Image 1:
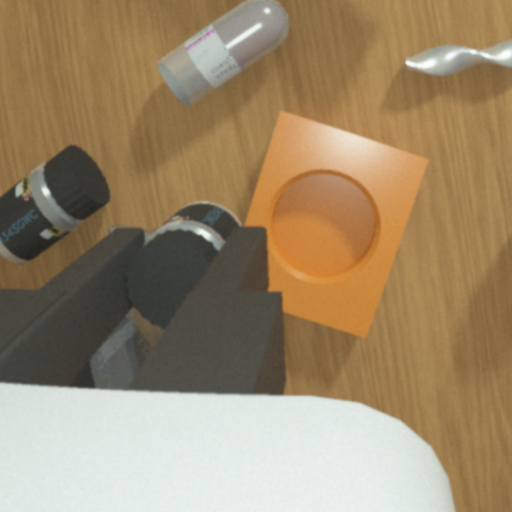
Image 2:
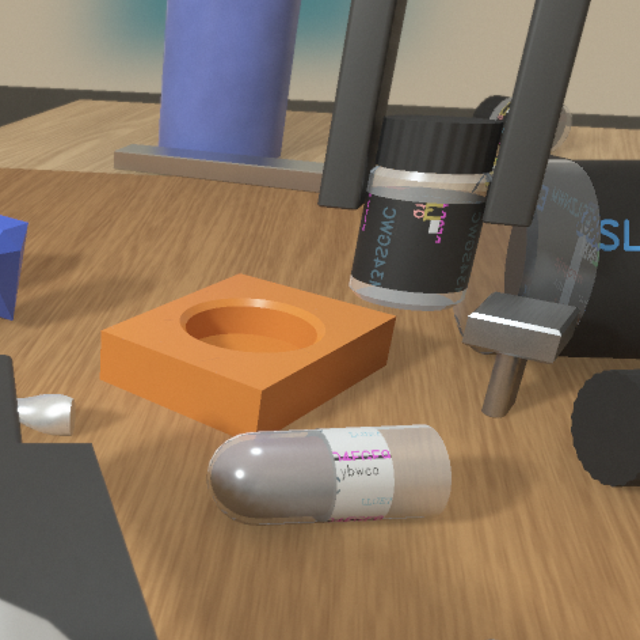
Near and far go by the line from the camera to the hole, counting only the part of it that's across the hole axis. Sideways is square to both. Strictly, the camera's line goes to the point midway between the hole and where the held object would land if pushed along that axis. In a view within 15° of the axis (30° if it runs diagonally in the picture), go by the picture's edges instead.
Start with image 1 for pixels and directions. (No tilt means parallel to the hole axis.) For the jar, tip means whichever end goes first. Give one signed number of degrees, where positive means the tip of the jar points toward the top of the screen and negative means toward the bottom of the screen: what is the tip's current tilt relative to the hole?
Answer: 6

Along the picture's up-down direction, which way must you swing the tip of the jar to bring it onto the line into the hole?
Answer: Downward

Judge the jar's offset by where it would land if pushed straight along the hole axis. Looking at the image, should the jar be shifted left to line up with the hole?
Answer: No

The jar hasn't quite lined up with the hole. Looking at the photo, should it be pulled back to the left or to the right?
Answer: It should be pulled back to the right.

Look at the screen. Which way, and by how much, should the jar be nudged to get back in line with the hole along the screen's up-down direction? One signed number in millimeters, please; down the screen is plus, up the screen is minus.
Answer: -2 mm
